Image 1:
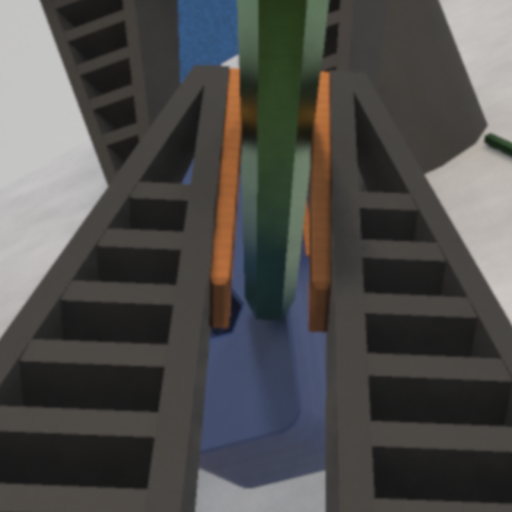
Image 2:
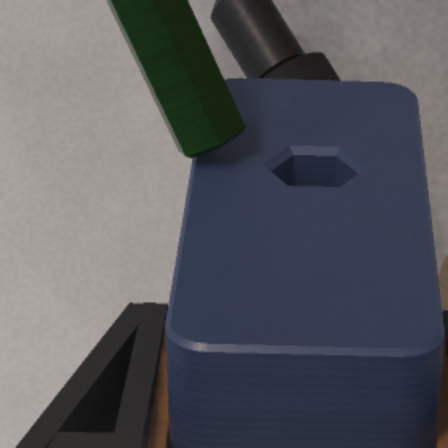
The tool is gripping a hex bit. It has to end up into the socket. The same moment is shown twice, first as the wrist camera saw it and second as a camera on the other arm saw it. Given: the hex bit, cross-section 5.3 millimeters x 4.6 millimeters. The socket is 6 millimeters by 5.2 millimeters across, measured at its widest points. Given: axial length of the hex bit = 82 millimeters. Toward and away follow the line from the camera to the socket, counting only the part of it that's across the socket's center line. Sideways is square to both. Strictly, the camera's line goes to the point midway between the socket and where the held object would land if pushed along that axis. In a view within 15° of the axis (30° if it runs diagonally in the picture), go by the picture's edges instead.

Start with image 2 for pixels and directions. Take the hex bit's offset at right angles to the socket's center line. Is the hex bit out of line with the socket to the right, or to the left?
left
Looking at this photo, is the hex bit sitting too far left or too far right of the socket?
It's sitting too far left.
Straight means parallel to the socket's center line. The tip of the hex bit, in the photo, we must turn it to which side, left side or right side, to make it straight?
left
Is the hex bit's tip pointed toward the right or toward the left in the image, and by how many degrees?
Toward the right, 24.4°
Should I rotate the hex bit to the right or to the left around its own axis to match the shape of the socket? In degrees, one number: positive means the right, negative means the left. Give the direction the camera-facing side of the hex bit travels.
10.8
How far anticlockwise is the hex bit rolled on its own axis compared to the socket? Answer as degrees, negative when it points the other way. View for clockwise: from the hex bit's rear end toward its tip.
-10.8
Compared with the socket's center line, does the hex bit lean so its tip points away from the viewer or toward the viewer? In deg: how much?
10.5° toward
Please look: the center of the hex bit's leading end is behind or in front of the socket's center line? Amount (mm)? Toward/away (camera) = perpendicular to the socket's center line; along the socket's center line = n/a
1.1 mm behind
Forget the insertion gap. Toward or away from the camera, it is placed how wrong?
Too far away from the camera
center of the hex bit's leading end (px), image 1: (269, 299)
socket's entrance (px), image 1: (215, 312)
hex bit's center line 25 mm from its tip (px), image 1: (272, 229)
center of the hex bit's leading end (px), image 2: (213, 142)
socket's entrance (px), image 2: (314, 165)
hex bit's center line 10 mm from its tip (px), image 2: (149, 6)
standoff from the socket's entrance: 1.1 mm
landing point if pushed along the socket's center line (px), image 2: (213, 157)
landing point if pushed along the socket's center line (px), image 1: (274, 302)
